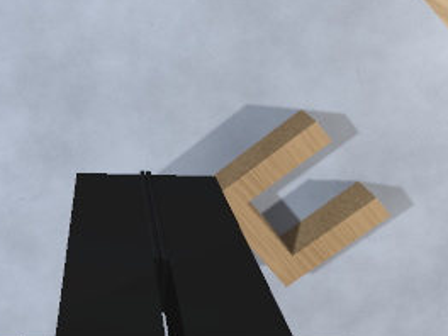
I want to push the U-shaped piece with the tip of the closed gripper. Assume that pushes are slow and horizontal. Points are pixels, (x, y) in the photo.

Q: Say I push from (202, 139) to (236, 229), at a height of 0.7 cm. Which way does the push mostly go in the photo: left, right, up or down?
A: down

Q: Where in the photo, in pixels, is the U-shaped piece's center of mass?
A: (284, 206)

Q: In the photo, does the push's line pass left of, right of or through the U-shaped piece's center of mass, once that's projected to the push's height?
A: Left of it

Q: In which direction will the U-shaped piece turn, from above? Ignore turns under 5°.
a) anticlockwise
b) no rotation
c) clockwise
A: a
